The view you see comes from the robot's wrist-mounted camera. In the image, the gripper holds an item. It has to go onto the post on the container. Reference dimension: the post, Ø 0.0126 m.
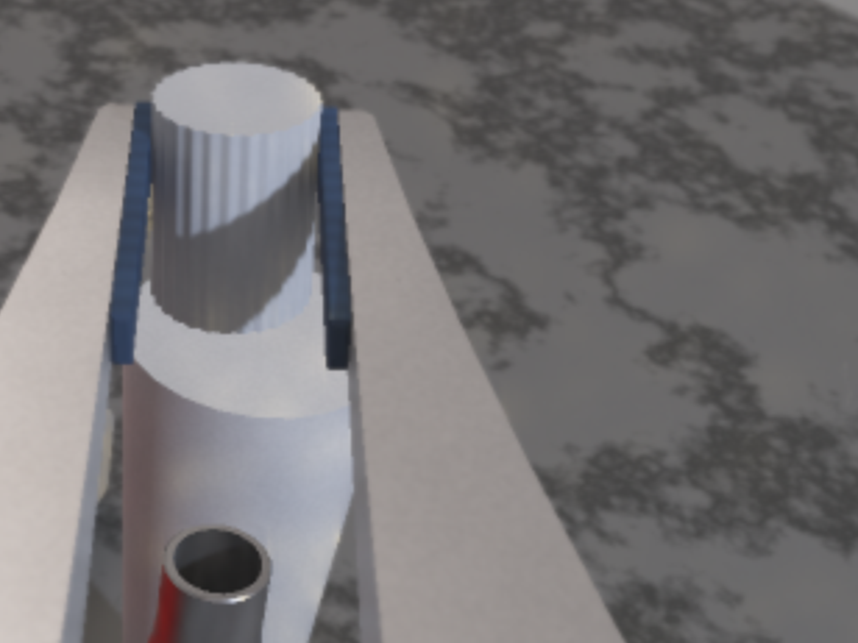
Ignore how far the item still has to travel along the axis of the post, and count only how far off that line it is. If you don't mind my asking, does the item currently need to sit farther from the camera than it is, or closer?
closer
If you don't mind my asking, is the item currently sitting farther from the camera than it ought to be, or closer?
farther
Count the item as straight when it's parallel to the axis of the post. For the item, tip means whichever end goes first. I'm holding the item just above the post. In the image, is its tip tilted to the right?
Yes
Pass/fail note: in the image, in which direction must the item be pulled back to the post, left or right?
Right
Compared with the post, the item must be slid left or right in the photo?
Right
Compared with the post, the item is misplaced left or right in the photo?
Left
